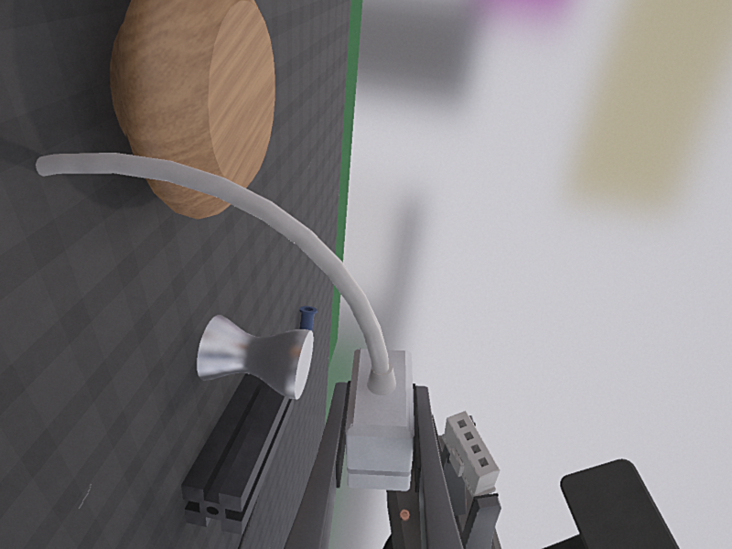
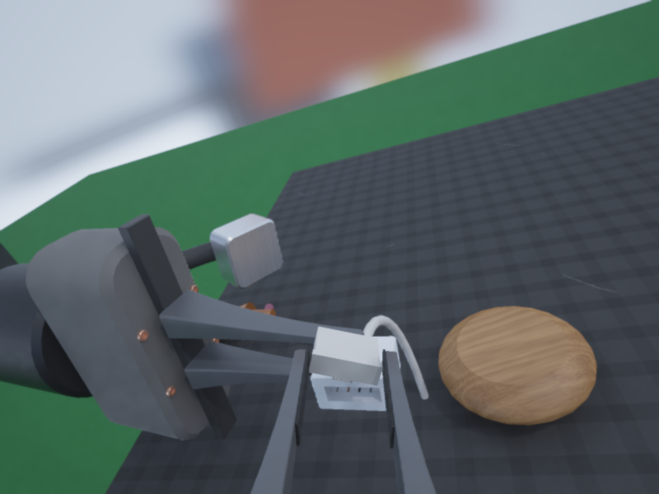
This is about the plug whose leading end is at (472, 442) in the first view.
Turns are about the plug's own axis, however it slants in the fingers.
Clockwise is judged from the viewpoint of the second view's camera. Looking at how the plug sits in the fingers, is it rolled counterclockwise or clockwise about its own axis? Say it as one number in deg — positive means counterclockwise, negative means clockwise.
-13

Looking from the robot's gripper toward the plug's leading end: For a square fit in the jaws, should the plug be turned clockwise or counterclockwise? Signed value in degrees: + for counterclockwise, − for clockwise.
13
